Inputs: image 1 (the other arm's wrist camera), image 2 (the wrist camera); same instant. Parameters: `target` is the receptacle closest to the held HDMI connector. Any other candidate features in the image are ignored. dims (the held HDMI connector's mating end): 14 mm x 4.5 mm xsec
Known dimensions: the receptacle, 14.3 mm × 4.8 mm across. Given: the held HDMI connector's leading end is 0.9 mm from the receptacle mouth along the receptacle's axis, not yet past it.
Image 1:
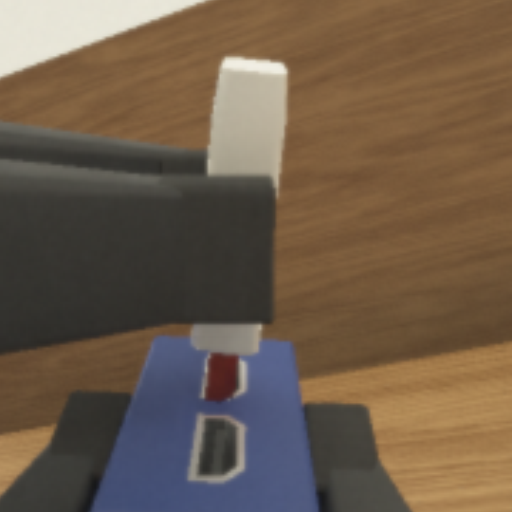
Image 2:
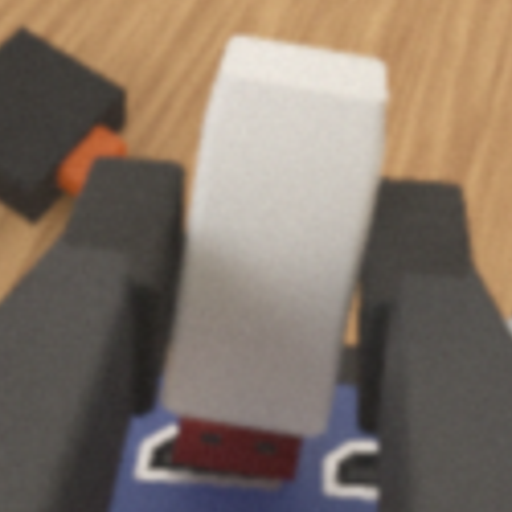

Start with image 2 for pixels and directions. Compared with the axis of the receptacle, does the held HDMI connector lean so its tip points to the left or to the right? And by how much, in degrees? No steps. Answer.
6° left
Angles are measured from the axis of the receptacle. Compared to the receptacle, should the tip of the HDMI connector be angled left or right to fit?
Right.
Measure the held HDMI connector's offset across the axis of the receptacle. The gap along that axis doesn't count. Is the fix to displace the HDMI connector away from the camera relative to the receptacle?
Yes
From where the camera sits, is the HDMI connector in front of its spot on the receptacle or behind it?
in front
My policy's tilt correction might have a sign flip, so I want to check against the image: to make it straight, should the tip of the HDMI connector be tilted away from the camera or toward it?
The tip should be tilted away from the camera.
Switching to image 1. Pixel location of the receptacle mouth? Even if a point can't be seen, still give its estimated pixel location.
[225, 375]
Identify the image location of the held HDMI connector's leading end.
[221, 377]
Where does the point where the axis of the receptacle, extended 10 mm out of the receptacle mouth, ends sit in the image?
[227, 316]
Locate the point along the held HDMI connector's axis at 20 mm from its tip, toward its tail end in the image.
[233, 260]
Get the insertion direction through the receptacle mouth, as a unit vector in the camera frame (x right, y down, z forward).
[-0.04, 0.99, 0.14]
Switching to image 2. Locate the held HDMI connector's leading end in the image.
[235, 456]
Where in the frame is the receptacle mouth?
[212, 456]
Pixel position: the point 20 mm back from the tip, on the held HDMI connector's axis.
[261, 309]
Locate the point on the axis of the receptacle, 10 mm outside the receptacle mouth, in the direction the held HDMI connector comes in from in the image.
[214, 388]
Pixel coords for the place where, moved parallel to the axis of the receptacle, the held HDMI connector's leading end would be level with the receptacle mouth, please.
[235, 462]
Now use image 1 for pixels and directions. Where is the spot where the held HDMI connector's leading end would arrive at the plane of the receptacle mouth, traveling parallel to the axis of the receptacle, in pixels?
[221, 383]
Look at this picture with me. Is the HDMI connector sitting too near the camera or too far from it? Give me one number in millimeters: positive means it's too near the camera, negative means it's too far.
+2.7 mm
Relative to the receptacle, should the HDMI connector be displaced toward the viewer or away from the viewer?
Away from the viewer
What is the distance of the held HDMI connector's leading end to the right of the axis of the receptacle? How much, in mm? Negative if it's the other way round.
-0.6
